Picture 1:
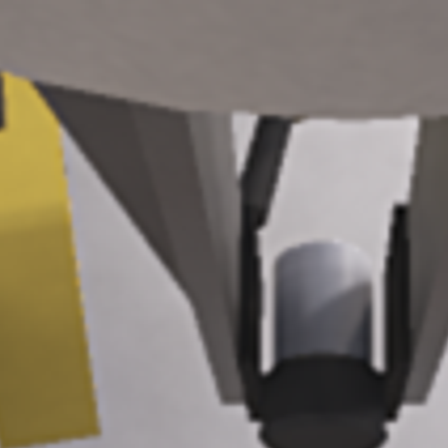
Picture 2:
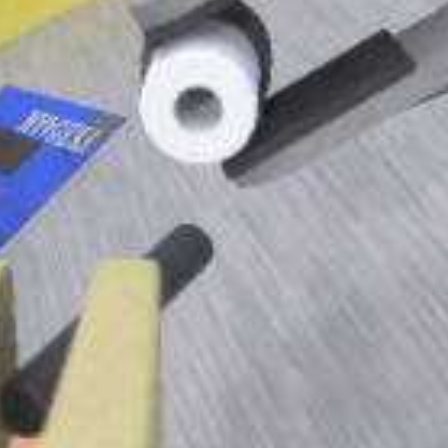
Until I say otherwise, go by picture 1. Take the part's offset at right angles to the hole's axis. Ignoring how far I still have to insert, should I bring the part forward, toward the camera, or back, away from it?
I should bring it forward.
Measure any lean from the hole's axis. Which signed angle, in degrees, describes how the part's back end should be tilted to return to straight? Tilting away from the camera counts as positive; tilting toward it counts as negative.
-15°
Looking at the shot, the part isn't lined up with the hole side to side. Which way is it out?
Left
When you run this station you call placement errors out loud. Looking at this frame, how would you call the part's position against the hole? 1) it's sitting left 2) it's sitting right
1
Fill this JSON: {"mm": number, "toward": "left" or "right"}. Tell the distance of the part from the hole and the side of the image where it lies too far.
{"mm": 10, "toward": "left"}
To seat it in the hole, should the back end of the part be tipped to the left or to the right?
left
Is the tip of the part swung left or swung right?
It's swung left.
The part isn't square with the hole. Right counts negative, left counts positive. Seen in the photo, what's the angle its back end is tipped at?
-9°
